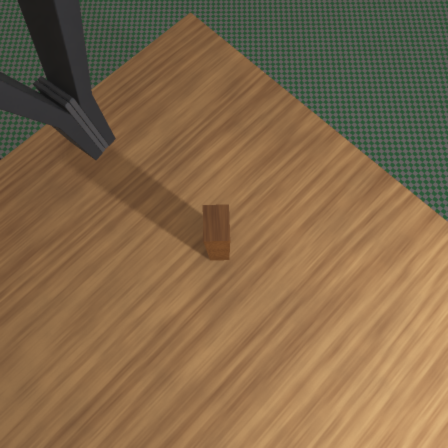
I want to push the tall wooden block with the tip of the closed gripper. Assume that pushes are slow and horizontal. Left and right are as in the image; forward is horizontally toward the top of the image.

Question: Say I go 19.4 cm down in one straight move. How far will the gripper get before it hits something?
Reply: All the way
